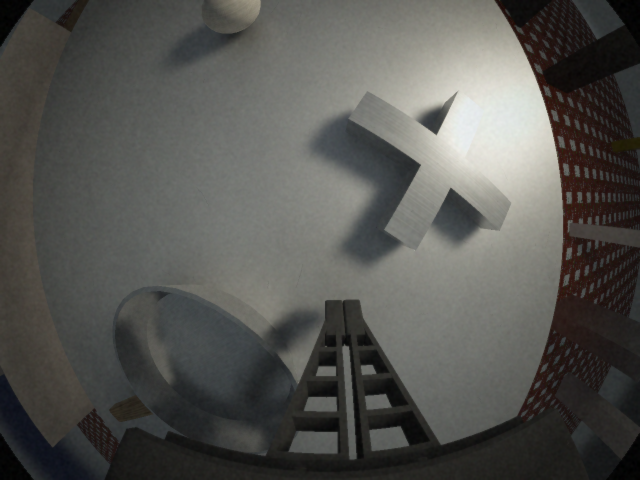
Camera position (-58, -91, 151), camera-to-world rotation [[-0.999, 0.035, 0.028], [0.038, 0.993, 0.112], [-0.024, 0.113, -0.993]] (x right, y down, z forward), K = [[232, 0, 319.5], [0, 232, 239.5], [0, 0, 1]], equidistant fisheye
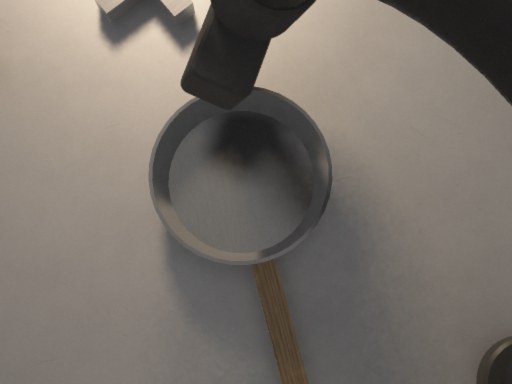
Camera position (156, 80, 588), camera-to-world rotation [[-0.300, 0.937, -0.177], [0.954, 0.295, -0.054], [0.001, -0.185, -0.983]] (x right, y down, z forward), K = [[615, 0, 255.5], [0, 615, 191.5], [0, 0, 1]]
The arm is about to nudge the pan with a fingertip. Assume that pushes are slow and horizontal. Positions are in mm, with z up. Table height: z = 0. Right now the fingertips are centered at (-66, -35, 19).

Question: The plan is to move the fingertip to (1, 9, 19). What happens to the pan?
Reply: It slides along with almost no turn.

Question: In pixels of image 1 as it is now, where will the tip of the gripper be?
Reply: (247, 362)

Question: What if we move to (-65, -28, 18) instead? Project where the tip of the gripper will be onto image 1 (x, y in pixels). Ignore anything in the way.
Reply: (340, 316)

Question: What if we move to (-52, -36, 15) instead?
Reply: (319, 303)

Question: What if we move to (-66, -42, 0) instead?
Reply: (340, 286)
